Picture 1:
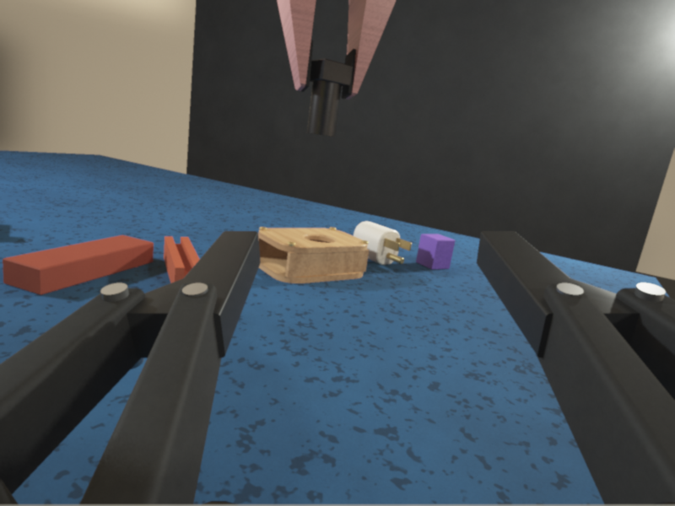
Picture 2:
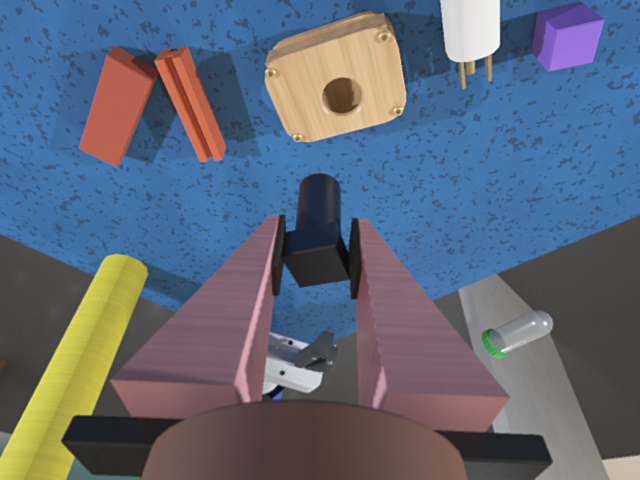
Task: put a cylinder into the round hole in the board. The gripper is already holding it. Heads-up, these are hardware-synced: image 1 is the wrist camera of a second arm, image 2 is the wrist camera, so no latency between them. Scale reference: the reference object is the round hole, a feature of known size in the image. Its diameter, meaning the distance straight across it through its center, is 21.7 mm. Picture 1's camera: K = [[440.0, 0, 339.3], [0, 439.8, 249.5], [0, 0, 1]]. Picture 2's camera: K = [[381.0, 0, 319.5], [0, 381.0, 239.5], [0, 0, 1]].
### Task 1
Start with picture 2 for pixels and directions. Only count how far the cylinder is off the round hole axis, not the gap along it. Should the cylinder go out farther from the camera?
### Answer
No
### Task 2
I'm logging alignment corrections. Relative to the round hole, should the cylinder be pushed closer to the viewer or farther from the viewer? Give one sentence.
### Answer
It should be pushed closer to the viewer.
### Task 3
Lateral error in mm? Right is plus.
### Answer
-9.8 mm
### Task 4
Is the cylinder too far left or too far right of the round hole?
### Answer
left
